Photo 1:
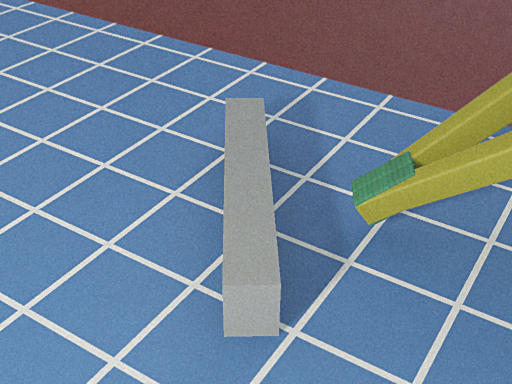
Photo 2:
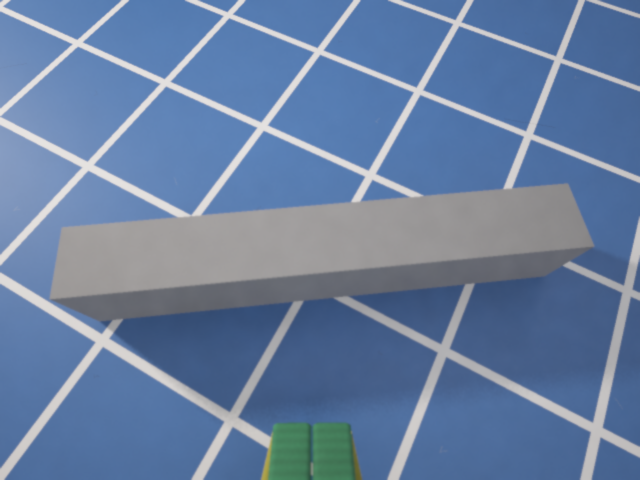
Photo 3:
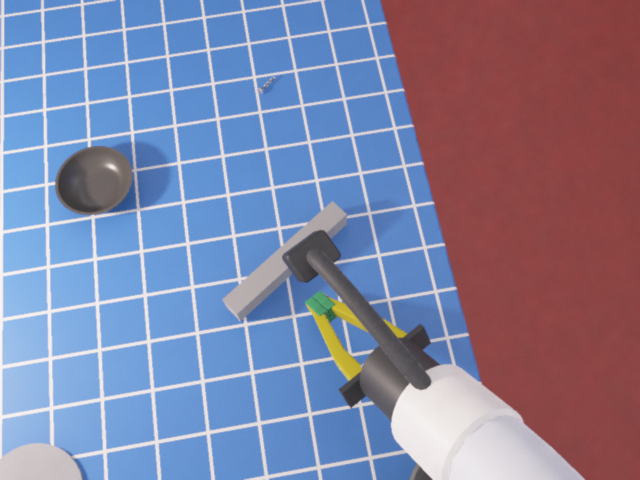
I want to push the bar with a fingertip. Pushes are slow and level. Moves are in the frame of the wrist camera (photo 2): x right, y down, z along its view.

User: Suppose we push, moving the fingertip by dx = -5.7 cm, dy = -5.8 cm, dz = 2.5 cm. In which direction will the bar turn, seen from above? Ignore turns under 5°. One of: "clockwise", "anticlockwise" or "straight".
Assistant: clockwise

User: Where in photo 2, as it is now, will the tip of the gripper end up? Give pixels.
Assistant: (130, 214)

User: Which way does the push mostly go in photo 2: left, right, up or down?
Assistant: up

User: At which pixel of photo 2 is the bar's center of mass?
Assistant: (327, 254)
